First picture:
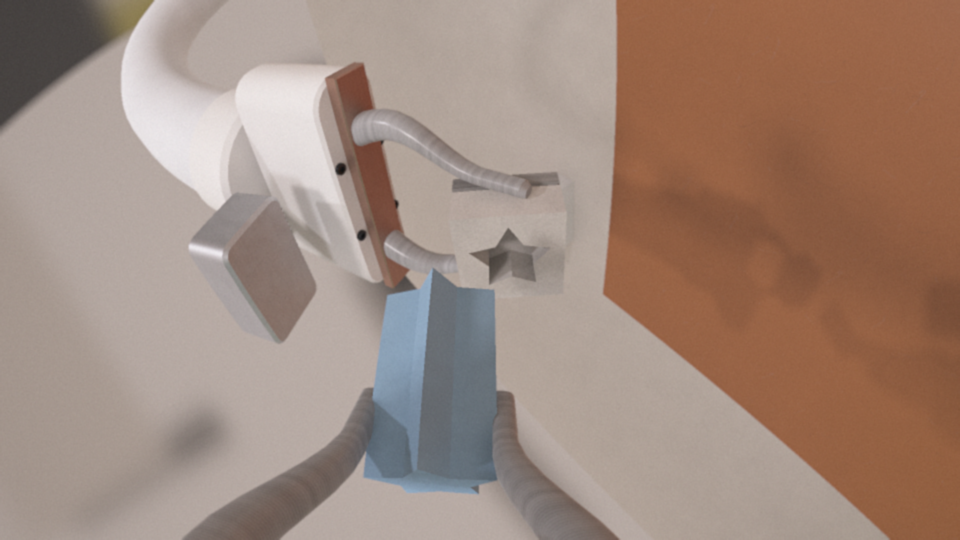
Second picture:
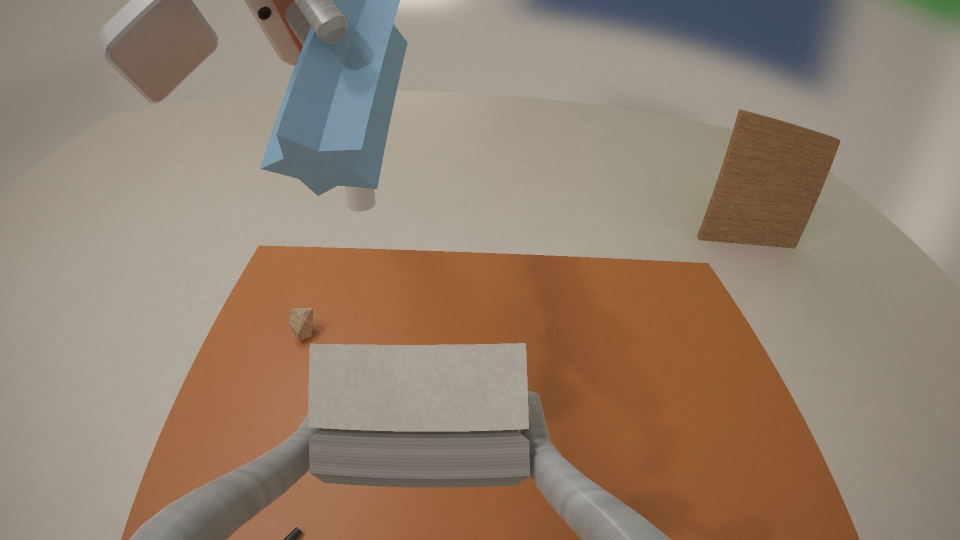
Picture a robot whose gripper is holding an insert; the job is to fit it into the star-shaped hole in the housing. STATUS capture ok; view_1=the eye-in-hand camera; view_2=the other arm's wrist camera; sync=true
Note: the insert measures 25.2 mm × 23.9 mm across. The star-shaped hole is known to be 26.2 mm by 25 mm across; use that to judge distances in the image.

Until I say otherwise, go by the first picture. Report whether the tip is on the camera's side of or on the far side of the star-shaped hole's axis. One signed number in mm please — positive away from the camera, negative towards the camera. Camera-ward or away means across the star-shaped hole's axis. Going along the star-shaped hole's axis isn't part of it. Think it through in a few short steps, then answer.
The first picture: tip at (442,302), star-shaped hole at (510,260)
The second picture: tip at (318,169), star-shaped hole at (424,354)
Let g be the gap along the axis, d the offset away from the first picture's camera, and s the offset to the right in the first picture
s ≈ -18.4 mm
In the first picture it looks 9.2 mm out along the axis: 0.7 g + 0.71 d + 0.07 s = 9.2
In the second picture it looks 34.9 mm out along the axis: 1.0 g + 0.02 d - 0.08 s = 34.9
Solving: g = 33.8 mm, d = -18.6 mm
Answer: -18.6
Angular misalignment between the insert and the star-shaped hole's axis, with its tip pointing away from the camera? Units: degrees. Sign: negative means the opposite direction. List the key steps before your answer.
If it were straight, the insert would be seen about 50° from end-on
It's seen about 55° from end-on
Its back end leans 55 - 50 = 5° away from the camera, so its tip points towards the camera
Answer: -5
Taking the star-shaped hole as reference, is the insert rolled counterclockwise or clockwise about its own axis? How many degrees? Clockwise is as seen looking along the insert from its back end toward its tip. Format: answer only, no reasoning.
0 deg
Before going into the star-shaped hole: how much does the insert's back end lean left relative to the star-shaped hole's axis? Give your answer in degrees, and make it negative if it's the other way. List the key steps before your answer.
Tip at (442,302)
30 mm back along its center line: (435,423)
If it were straight, that would be at (433,418)
The difference has a component of 1.3 px right
At about 5.0 px/mm, that's 1.3 / 5.0 = 0.3 mm
Its back end leans asin(0.3 / 30) = 1° that way, so its tip points left
Answer: -1
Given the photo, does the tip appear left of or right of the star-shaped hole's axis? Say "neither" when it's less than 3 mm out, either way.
Left
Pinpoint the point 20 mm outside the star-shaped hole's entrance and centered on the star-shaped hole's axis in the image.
(513,308)
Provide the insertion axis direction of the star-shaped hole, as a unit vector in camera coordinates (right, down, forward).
[0.01, -0.71, 0.70]
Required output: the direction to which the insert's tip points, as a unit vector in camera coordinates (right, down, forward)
[0.00, -0.77, 0.64]
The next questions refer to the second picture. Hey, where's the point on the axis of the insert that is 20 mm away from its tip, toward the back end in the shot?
(339,90)
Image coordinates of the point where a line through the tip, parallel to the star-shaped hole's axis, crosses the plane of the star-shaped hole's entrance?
(301,344)
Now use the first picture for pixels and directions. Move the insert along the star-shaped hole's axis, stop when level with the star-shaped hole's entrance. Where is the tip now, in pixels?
(451,214)
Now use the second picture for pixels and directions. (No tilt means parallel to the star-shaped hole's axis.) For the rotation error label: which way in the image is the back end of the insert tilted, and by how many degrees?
Right, 5°
